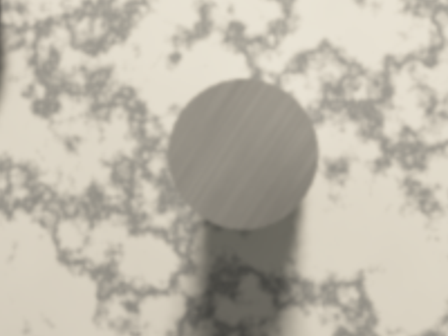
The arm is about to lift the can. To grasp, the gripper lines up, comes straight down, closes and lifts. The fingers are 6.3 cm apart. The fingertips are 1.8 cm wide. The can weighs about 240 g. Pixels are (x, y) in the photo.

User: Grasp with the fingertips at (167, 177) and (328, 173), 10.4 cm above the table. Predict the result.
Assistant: It's held firmly, and lifts cleanly.
